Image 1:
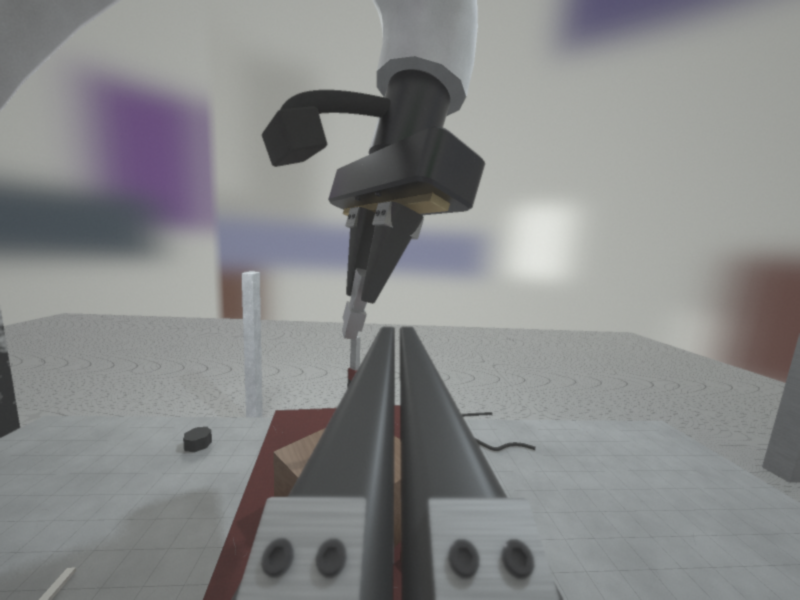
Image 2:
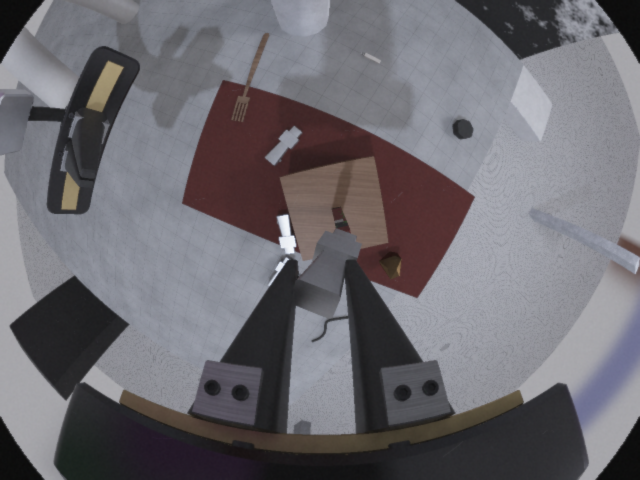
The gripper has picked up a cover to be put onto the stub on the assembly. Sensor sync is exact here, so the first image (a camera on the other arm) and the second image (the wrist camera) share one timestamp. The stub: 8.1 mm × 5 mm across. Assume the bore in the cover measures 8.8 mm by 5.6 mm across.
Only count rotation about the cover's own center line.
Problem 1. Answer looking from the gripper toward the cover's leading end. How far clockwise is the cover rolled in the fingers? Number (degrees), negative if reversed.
14.2
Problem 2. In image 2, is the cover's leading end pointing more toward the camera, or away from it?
Away
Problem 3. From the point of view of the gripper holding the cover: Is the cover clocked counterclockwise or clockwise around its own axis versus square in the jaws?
Clockwise
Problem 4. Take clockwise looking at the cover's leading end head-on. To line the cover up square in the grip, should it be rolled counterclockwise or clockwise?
Clockwise
